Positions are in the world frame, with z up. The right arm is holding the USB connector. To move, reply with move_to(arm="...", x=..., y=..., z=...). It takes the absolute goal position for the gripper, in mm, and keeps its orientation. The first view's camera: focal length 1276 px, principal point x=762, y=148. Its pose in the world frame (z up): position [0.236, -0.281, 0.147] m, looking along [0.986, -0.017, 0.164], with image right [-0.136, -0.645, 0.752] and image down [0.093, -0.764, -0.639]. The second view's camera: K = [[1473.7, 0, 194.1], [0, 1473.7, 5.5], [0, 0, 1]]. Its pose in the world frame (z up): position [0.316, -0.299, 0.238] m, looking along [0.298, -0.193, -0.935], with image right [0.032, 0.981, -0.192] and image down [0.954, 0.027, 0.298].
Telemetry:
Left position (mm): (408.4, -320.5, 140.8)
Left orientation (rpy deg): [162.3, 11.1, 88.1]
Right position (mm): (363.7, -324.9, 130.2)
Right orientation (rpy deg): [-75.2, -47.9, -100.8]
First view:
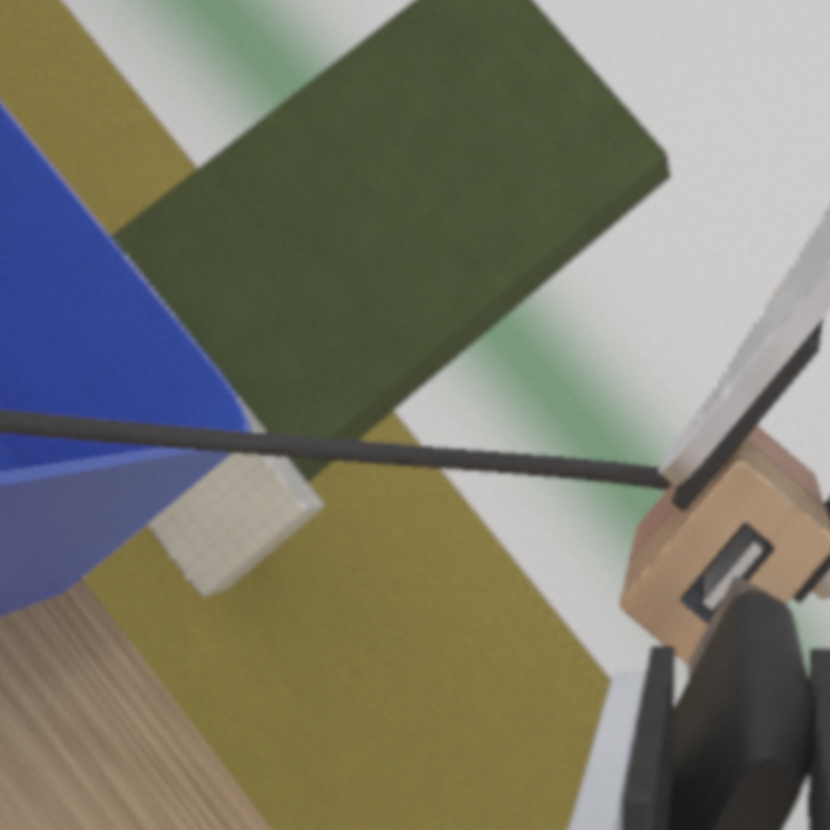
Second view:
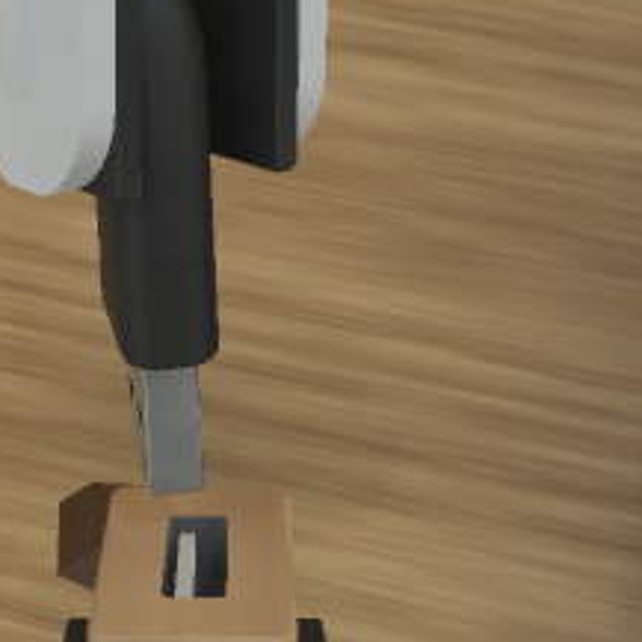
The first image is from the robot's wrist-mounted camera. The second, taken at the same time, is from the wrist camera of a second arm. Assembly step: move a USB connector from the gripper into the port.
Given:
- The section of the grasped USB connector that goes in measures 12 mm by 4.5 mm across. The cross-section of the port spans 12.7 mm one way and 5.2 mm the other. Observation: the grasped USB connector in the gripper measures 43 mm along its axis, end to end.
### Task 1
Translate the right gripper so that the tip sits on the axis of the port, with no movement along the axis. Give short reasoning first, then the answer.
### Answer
Now at (363.7, -324.9, 130.2)
Move by (-0.4, 3.2, 2.7)
x: 363.7 - 0.4 = 363.3
y: -324.9 + 3.2 = -321.7
z: 130.2 + 2.7 = 132.9
=> move_to(arm="right", x=363.3, y=-321.7, z=132.9)

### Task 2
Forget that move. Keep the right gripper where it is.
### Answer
move_to(arm="right", x=363.7, y=-324.9, z=130.2)
